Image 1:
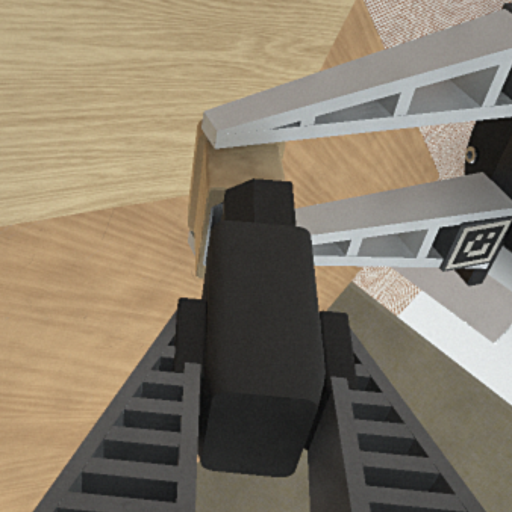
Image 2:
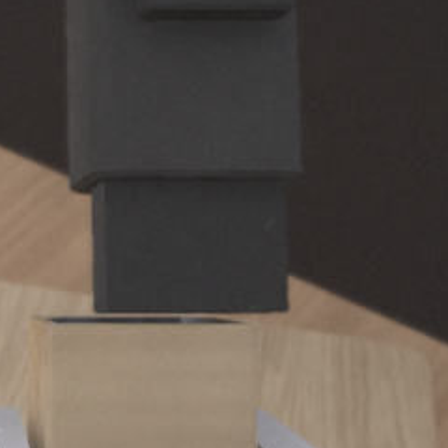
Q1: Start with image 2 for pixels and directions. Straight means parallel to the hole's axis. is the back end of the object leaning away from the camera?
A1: yes
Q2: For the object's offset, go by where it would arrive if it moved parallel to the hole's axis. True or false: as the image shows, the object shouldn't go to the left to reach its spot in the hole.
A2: False
